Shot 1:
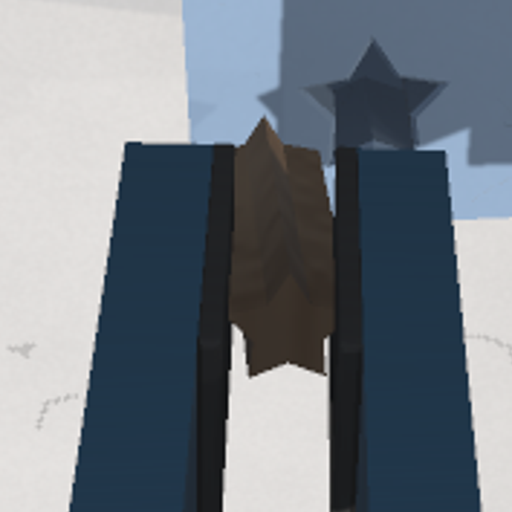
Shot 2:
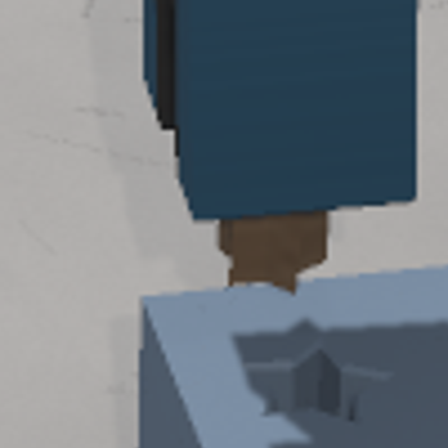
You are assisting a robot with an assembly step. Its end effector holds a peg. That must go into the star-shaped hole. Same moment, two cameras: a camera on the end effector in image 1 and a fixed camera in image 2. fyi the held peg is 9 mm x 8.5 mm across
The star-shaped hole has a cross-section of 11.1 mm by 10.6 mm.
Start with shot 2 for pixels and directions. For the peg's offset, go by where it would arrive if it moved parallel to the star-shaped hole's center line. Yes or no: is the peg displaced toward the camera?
No
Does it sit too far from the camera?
Yes.
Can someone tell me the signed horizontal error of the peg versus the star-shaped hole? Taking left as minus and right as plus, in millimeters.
-4.2 mm
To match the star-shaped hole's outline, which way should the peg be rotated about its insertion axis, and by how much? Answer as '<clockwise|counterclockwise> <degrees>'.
counterclockwise 3.2
